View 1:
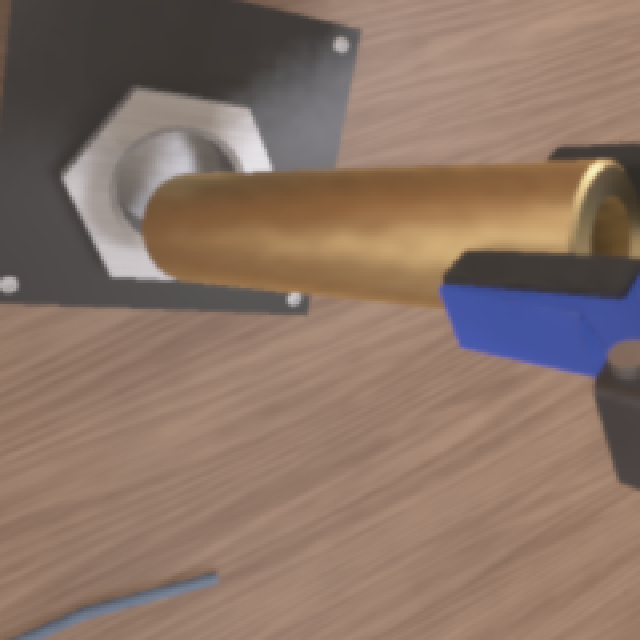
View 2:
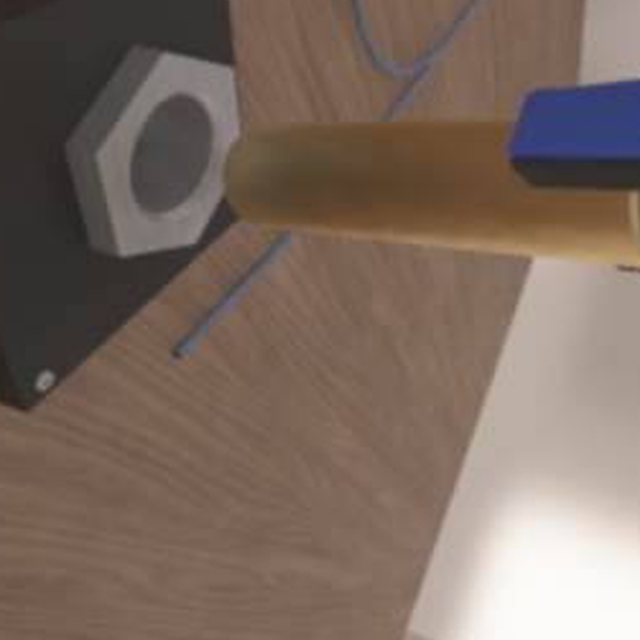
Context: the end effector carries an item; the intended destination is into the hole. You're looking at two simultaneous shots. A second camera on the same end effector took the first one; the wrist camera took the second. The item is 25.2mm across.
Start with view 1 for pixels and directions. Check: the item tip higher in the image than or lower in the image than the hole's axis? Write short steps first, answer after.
Tip at [190, 227], hole at [181, 191]
Gap along the axis ≈ 22.3 mm
Pushed straight in, it lands at [175, 204]
Its miss has a component of 11.4 px toward the bottom of the picture
Scale that way ≈ 3.76 px/mm
Offset = 11.4 / 3.76 = 3.0 mm
Answer: Lower

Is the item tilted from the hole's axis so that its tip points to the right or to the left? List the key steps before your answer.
Tip at [190, 227]
50 mm back along its center line: [346, 233]
If it were straight, that would be at [241, 303]
The difference has a component of 118.5 px to the right
At about 5.29 px/mm, that's 118.5 / 5.29 = 22.4 mm
Its rear end leans asin(22.4 / 50) = 27° that way, so its tip points to the left
Answer: Left

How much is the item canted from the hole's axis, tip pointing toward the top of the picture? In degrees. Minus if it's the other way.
-9
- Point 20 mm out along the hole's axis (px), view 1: [195, 211]
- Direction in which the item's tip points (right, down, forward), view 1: [-0.80, -0.03, 0.61]
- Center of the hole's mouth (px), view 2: [180, 156]
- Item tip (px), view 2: [269, 175]
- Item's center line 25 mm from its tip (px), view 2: [336, 178]
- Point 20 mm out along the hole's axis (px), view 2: [252, 176]
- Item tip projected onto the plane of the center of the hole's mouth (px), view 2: [190, 153]
